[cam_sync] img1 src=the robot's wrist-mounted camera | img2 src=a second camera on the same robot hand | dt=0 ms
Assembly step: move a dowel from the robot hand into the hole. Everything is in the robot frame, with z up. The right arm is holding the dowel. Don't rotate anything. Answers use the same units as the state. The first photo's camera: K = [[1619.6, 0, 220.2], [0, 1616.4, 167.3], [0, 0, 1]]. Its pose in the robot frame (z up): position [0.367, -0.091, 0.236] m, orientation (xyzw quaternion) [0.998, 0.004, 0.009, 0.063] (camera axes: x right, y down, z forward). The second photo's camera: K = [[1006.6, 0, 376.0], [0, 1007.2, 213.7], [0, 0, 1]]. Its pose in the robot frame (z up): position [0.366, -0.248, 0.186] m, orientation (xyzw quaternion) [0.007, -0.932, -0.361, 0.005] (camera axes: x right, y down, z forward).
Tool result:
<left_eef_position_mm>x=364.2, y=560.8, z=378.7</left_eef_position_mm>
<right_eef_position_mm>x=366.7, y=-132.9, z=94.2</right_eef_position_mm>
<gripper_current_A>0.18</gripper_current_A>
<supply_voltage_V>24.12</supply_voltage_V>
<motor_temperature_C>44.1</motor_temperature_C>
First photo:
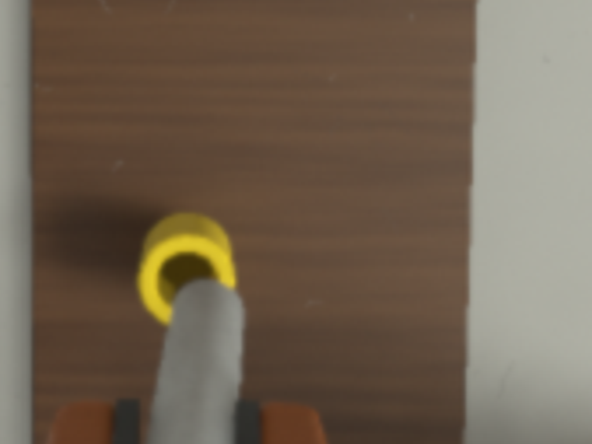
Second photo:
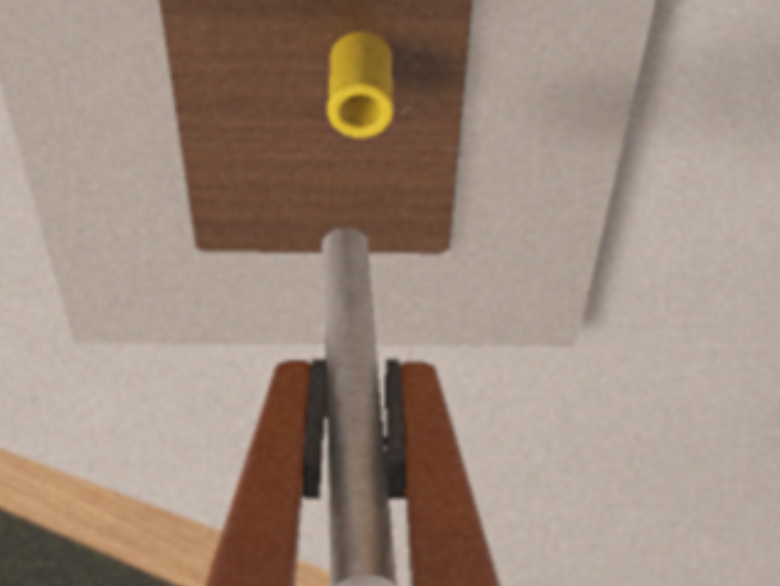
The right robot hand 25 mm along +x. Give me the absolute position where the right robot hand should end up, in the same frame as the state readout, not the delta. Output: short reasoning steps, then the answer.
Now at x=366.7, y=-132.9, z=94.2
Move by x=25.0, y=0.0, z=0.0
x: 366.7 + 25.0 = 391.7
y: -132.9 + 0.0 = -132.9
z: 94.2 + 0.0 = 94.2
So: x=391.7, y=-132.9, z=94.2

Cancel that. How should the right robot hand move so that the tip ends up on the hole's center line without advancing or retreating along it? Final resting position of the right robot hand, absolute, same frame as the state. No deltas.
x=364.3, y=-136.1, z=94.2
